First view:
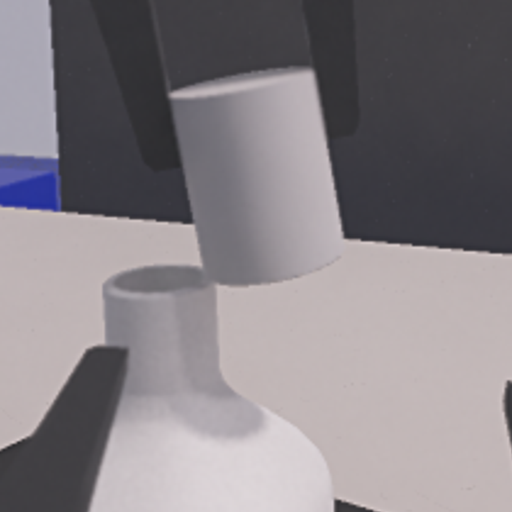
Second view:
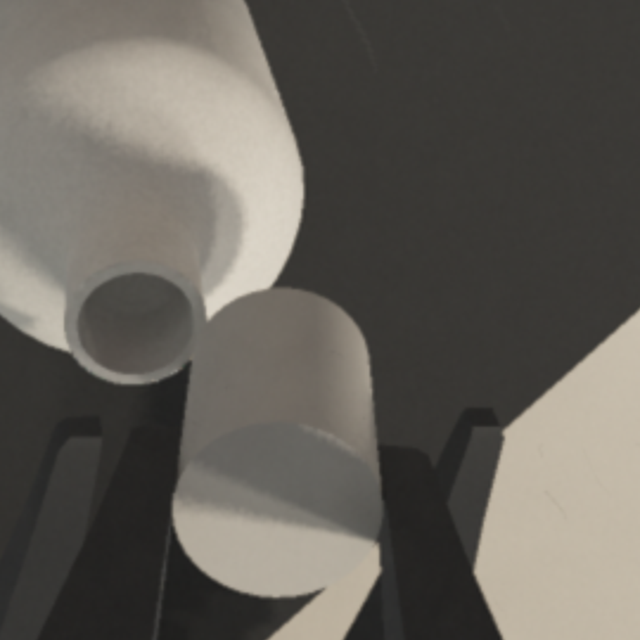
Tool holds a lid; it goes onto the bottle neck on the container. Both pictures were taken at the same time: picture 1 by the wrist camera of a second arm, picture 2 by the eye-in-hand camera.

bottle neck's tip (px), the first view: (159, 279)
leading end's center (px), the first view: (274, 261)
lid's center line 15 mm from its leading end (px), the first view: (257, 166)
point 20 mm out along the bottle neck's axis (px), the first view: (153, 151)
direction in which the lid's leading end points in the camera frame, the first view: [0.17, 0.98, 0.12]
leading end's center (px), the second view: (280, 364)
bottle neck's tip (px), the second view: (136, 324)
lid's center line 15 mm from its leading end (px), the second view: (279, 437)
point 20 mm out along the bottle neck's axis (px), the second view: (141, 420)
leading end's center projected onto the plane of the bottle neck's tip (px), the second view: (277, 352)
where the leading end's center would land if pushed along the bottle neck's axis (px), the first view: (275, 279)

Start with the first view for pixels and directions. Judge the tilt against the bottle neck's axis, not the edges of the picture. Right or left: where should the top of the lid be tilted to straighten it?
right

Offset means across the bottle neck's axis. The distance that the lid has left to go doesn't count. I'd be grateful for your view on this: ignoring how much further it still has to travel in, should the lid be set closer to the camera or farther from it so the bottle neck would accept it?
farther
